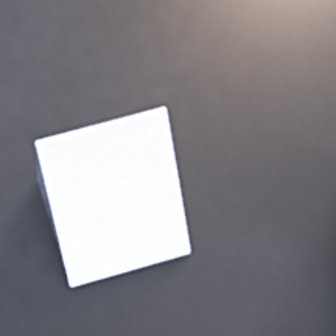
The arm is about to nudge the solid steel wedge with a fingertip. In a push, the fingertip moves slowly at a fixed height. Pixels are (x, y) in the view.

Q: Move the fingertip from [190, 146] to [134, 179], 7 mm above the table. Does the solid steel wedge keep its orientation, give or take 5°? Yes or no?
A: Yes
